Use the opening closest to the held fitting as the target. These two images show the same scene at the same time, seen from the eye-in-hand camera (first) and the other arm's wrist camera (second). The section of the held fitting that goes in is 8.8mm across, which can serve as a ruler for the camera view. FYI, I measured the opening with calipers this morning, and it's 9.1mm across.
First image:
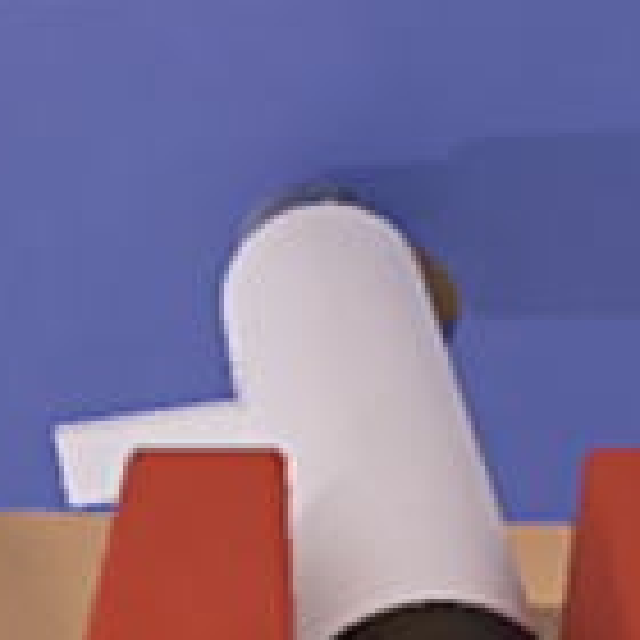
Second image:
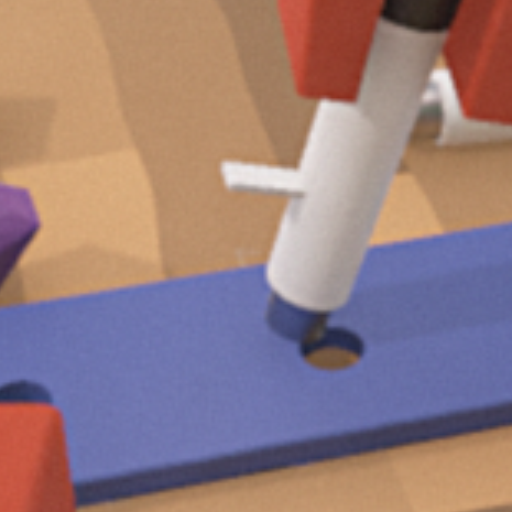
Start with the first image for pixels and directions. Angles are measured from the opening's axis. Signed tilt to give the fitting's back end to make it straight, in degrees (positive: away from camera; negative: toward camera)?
+8°
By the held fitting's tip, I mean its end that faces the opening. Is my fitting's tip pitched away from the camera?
Yes.
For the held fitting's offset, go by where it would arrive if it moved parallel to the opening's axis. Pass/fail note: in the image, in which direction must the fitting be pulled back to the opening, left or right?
Right
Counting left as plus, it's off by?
5.8 mm
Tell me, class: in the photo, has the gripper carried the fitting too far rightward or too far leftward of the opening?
It has carried it too far leftward.
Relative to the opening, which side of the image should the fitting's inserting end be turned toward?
Right
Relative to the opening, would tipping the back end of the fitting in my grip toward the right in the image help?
No
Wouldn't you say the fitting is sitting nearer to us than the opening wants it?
Yes
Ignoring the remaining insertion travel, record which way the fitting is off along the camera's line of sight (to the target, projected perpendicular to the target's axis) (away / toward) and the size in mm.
Toward, 2.6 mm
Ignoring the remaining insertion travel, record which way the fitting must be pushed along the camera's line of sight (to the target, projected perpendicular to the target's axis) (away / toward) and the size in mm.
Away, 2.6 mm
